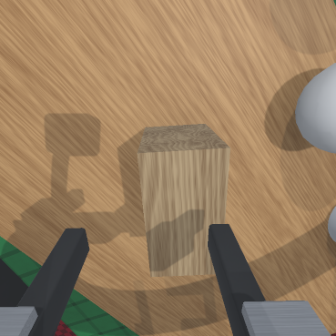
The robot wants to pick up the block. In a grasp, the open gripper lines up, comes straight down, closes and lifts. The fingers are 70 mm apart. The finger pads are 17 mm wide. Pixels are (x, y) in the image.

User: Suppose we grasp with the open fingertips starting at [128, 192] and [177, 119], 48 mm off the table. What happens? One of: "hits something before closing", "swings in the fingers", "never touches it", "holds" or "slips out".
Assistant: slips out
